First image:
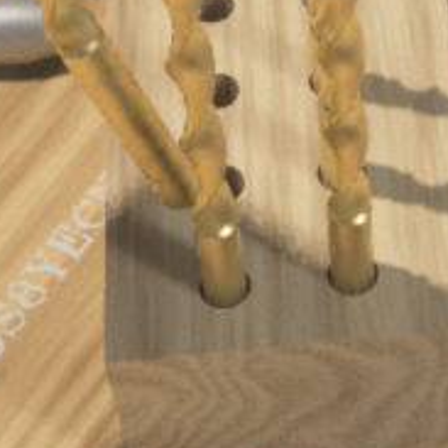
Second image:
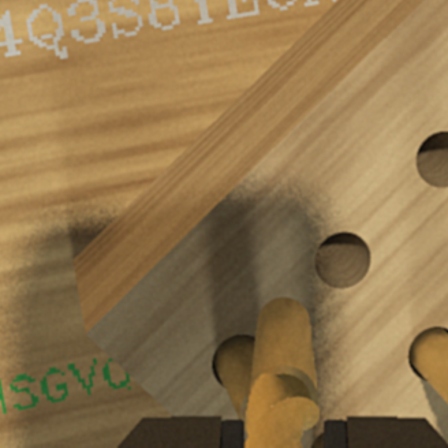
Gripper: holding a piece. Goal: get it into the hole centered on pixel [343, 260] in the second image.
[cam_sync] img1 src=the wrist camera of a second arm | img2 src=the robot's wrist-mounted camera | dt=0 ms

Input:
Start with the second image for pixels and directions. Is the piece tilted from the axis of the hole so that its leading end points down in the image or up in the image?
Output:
Down

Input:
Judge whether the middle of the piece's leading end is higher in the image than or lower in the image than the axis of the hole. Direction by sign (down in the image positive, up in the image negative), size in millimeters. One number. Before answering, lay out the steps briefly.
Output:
Leading end at (283, 322), hole at (343, 260)
Gap along the axis ≈ 9.9 mm
Pushed straight in, it lands at (264, 293)
Its miss has a component of 28.1 px down in the image
Scale that way ≈ 9.2 px/mm
Offset = 28.1 / 9.2 = 3.1 mm
Final answer: 3.1

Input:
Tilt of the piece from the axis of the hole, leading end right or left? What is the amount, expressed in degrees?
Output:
Right, 12°

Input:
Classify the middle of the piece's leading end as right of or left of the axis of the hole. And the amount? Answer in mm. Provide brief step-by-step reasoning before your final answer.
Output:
Leading end at (283, 322), hole at (343, 260)
Gap along the axis ≈ 9.9 mm
Pushed straight in, it lands at (264, 293)
Its miss has a component of 79.0 px left
Scale that way ≈ 9.2 px/mm
Offset = 79.0 / 9.2 = 8.6 mm
Final answer: Left, 8.6 mm

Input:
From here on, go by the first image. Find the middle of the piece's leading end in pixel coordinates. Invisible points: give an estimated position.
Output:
(184, 193)

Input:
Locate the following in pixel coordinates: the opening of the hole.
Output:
(220, 184)

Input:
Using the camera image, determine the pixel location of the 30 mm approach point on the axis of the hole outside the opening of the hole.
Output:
(196, 23)

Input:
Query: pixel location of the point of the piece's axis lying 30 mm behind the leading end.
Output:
(83, 45)

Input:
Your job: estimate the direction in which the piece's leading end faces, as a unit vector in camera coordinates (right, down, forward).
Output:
[0.22, 0.58, 0.79]

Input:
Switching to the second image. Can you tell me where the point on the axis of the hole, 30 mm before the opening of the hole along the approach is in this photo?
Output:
(433, 355)

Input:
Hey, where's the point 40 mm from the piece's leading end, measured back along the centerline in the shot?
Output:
(283, 432)

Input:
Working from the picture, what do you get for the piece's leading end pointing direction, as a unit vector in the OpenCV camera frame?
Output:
[0.00, 0.04, 1.00]

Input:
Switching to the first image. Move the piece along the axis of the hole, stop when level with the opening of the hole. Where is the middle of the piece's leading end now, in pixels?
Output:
(192, 241)

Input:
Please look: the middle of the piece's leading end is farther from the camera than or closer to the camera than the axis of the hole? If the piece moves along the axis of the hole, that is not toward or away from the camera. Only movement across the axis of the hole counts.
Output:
Closer

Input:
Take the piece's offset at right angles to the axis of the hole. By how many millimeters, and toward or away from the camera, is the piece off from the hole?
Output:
7.9 mm toward the camera.
